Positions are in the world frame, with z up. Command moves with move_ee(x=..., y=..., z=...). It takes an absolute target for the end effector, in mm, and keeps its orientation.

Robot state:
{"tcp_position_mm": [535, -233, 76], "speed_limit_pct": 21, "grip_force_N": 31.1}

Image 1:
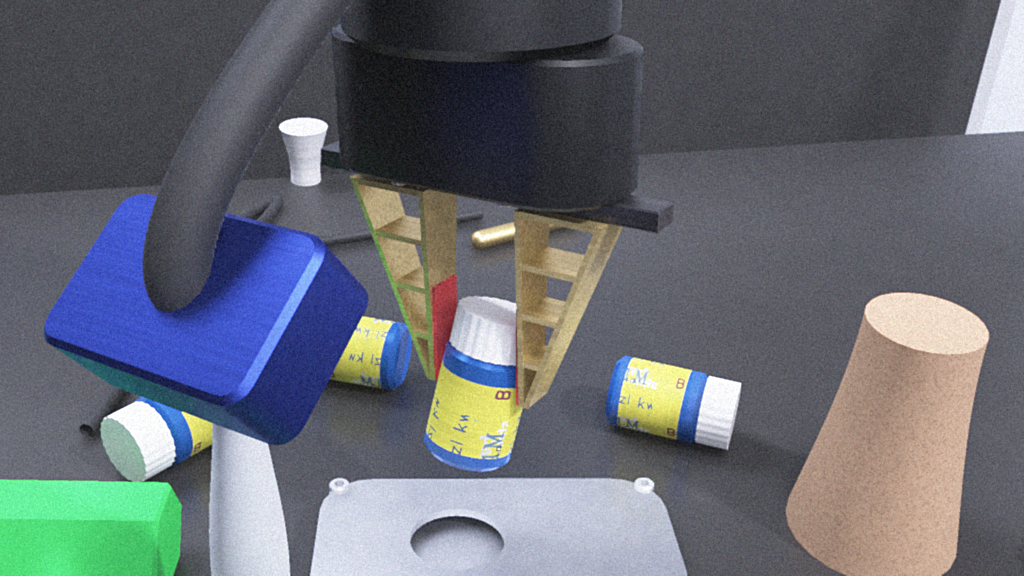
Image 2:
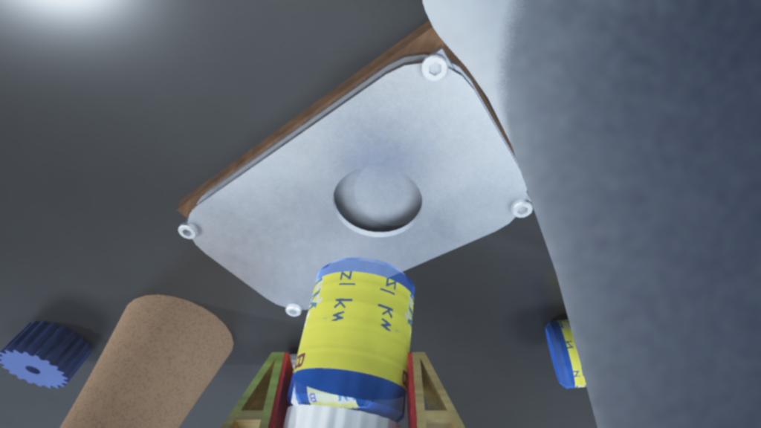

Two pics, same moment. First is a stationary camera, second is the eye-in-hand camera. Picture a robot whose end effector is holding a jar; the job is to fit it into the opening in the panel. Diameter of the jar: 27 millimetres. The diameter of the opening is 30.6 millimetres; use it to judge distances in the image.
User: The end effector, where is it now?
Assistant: [535, -233, 76]
